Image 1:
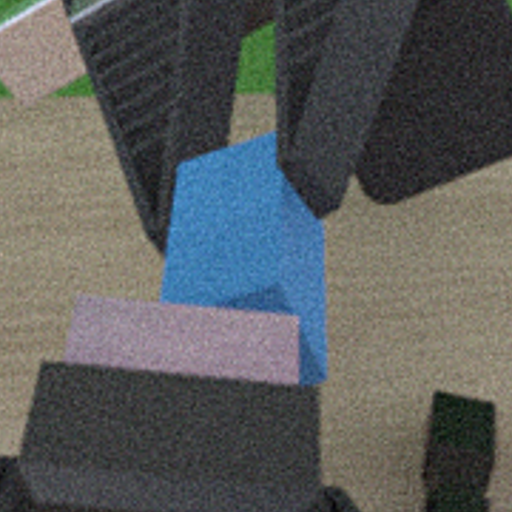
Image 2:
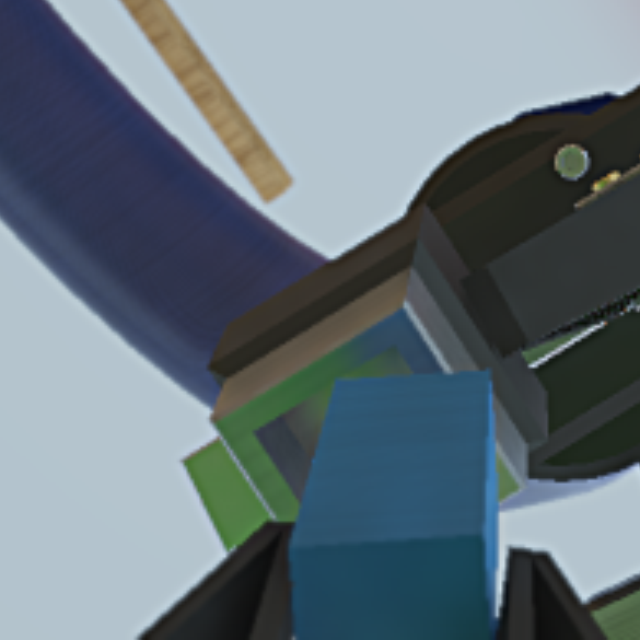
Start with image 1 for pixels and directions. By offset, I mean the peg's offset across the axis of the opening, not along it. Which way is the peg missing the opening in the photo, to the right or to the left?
It's missing it to the right.
